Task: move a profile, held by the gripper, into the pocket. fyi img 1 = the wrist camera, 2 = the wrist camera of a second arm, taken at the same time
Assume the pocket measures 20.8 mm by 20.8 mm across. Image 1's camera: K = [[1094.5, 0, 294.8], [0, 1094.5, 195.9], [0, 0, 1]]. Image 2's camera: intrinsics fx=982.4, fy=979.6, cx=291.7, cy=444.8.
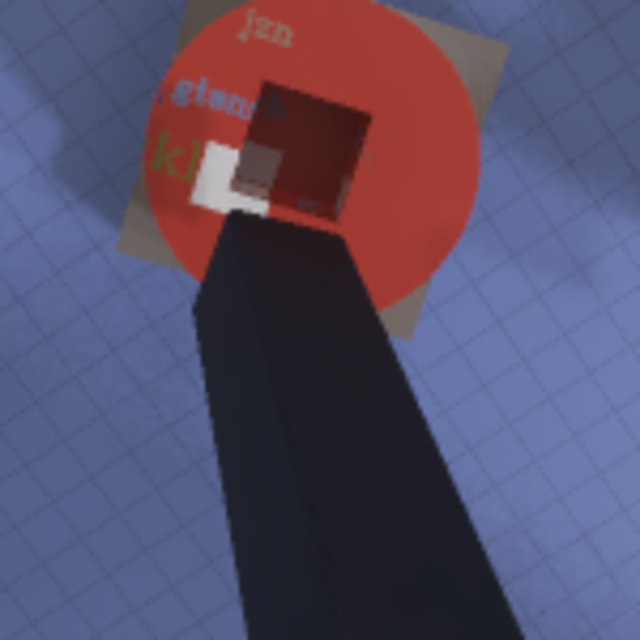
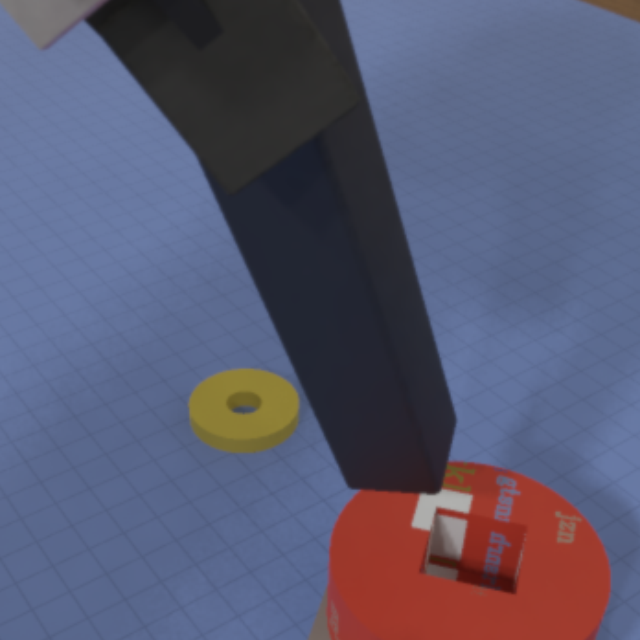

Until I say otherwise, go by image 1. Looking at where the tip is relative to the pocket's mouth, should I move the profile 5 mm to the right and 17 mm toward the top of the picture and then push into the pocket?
No. Tilt the profile's back end 10° to the left and 17° toward the top of the picture, pivoting on its tip. Then make that move, and slide it straight in.

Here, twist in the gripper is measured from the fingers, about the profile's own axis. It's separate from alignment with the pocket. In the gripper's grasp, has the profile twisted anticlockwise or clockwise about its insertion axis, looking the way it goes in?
Clockwise

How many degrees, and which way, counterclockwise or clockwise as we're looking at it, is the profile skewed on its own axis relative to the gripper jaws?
25 degrees clockwise

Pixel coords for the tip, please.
[268, 275]

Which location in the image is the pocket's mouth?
[300, 152]

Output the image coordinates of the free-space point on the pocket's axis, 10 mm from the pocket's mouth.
[300, 158]

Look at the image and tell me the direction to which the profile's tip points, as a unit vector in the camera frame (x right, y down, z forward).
[-0.17, -0.43, 0.89]

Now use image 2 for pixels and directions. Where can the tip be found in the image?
[402, 451]

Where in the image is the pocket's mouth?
[474, 548]

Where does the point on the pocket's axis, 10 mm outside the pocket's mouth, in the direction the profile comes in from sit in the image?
[480, 517]

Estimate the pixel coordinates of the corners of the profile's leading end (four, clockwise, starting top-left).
[367, 411], [458, 415], [440, 495], [345, 488]

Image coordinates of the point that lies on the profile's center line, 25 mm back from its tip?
[374, 375]

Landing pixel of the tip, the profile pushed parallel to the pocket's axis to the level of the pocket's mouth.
[393, 531]

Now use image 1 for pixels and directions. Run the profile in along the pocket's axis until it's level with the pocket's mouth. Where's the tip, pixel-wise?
[271, 246]

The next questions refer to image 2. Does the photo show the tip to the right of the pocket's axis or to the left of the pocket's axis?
Left

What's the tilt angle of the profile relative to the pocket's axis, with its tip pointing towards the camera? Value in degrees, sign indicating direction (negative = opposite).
-14

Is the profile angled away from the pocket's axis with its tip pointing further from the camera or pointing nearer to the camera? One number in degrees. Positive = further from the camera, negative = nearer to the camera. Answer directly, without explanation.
14
